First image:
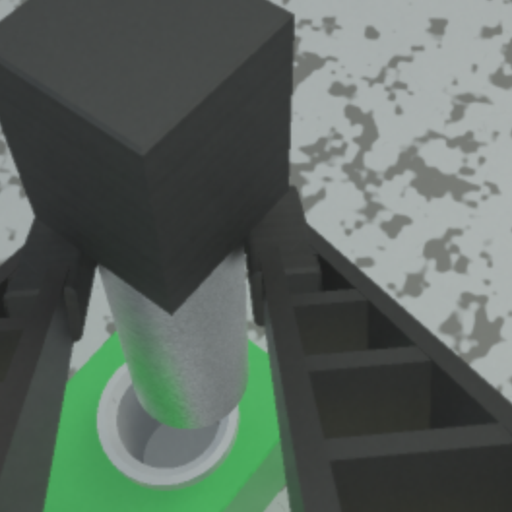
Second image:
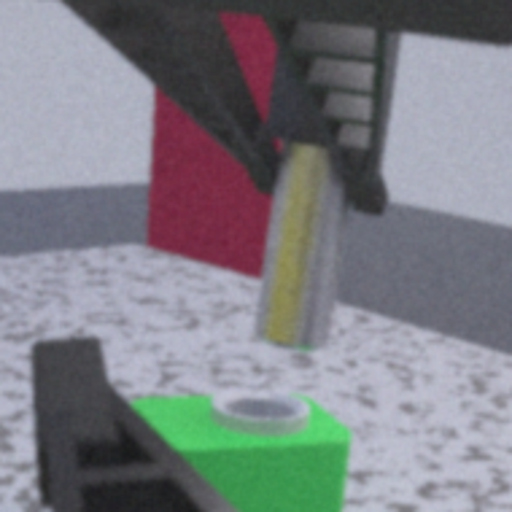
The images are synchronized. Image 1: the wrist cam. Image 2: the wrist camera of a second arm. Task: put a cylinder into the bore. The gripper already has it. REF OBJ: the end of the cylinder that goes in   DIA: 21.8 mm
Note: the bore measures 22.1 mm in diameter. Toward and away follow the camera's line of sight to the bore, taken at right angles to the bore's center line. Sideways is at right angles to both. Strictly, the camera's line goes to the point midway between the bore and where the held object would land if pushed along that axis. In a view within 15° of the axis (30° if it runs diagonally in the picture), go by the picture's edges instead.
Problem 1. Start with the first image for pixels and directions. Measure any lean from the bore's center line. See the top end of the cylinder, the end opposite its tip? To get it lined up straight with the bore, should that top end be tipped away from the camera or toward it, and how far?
Toward the camera, 3 degrees.
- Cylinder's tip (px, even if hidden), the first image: (191, 377)
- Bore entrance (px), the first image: (167, 412)
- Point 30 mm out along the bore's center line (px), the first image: (144, 363)
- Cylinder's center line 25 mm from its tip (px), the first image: (181, 315)
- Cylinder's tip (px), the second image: (289, 343)
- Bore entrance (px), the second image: (260, 404)
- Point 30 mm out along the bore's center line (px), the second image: (269, 306)
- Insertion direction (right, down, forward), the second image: [-0.04, 0.96, 0.27]
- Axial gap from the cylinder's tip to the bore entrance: 20.4 mm
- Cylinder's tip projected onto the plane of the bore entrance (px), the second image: (283, 409)
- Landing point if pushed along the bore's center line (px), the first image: (202, 409)
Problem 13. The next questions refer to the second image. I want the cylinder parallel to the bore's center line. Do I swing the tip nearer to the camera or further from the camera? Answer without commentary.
Further
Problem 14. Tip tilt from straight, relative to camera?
3° toward the camera.
